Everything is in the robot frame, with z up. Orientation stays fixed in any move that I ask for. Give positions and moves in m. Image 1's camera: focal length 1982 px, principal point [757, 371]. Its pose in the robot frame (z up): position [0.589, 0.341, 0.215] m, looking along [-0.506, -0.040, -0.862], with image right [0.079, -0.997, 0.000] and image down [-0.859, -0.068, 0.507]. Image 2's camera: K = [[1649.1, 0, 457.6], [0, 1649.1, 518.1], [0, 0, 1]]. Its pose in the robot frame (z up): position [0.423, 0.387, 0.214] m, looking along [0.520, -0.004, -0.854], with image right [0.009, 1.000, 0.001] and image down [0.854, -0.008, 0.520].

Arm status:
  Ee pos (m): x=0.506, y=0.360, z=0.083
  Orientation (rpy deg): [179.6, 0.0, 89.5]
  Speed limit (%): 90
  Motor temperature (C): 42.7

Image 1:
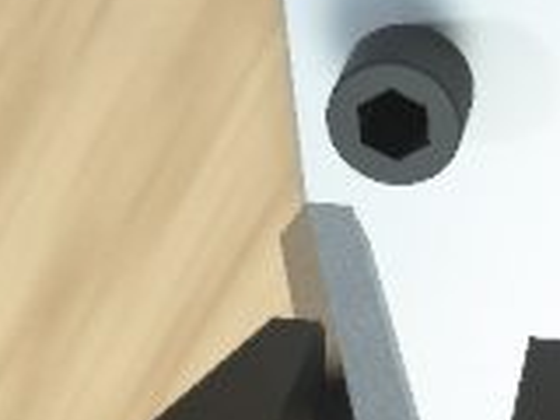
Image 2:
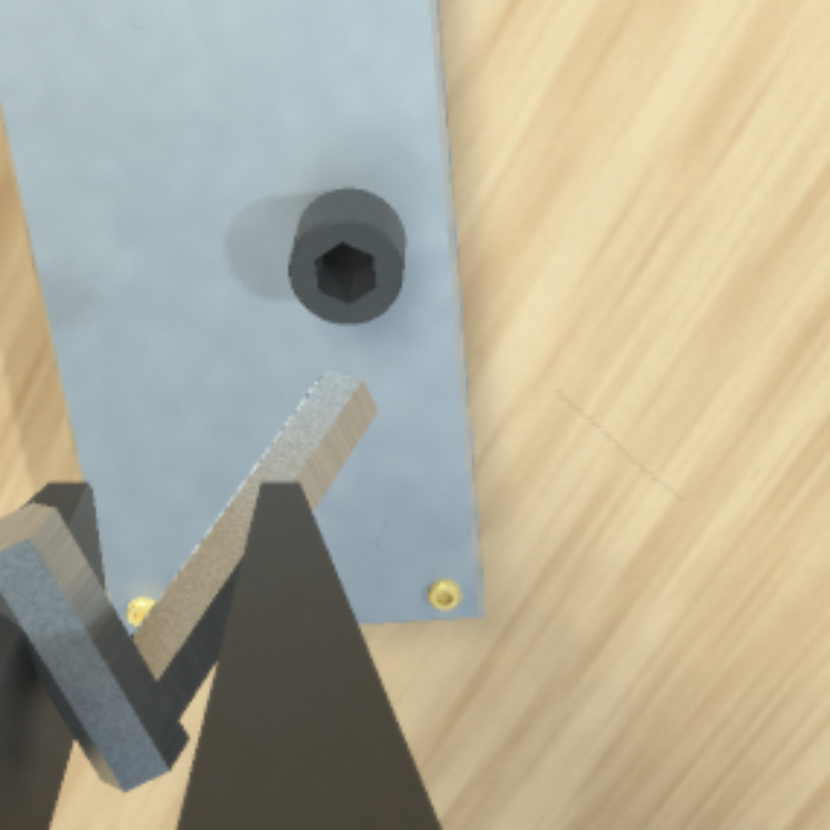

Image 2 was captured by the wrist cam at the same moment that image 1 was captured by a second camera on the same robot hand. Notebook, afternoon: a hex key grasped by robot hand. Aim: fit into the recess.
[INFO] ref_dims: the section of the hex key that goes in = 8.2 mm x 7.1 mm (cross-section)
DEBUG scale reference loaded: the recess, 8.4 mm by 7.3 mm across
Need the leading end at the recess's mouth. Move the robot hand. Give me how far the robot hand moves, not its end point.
x=-0.002, y=-0.001, z=-0.030

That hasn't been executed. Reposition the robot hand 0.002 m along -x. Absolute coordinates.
x=0.504, y=0.360, z=0.083
